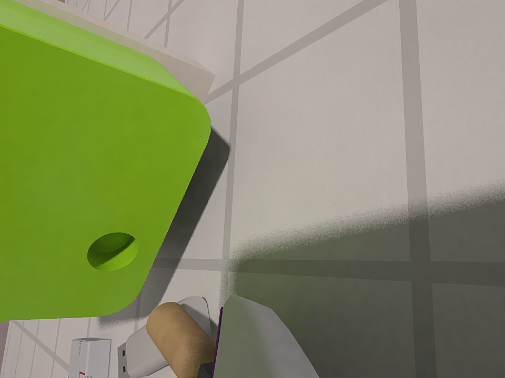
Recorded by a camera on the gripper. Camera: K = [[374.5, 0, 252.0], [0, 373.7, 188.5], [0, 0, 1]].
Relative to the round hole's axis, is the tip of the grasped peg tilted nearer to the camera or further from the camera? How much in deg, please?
Further, 16.3 degrees

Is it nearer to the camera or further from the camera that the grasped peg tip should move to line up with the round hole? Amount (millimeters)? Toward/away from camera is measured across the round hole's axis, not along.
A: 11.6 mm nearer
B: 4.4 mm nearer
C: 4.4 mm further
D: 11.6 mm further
A

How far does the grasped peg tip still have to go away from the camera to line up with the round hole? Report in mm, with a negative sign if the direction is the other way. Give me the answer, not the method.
-11.6

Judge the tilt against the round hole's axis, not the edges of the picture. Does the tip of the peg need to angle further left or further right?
Further right

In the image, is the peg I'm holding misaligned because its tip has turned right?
No
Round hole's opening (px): (113, 252)
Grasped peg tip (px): (166, 320)
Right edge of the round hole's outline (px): (137, 243)
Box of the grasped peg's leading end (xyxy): [146, 301, 184, 339]
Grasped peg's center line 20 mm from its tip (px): (201, 366)
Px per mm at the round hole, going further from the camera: 2.8
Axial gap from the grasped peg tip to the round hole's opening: 19.2 mm
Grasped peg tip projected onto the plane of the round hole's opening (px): (146, 271)
